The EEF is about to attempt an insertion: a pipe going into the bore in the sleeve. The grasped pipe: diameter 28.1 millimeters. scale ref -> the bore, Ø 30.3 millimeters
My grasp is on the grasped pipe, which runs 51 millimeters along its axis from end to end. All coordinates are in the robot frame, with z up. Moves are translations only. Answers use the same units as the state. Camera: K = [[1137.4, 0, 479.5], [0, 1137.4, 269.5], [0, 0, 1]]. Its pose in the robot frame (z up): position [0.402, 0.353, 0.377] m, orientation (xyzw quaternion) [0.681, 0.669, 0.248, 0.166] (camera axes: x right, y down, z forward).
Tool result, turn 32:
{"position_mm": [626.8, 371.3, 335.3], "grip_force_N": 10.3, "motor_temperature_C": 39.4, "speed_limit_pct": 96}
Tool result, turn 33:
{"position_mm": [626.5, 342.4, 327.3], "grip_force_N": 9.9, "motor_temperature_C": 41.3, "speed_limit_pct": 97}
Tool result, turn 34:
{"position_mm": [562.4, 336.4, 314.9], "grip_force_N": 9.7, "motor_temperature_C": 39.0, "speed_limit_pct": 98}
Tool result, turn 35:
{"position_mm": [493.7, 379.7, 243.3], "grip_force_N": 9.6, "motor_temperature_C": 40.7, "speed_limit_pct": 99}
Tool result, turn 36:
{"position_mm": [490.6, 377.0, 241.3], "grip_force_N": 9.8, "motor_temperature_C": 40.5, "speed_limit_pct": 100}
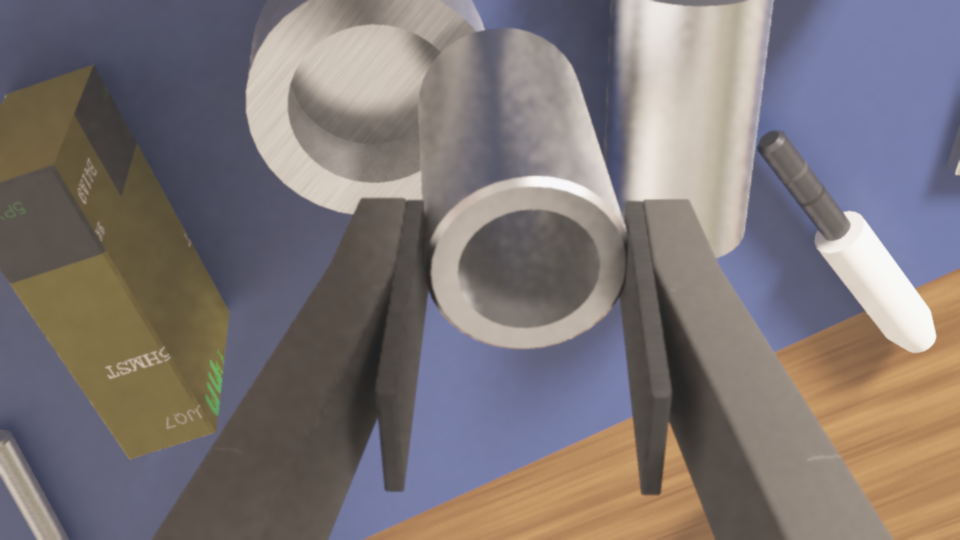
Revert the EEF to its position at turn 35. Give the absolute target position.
[493.7, 379.7, 243.3]
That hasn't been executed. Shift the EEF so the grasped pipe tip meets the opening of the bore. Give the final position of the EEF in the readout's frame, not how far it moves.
[492.0, 355.7, 237.7]
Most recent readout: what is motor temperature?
40.5 C
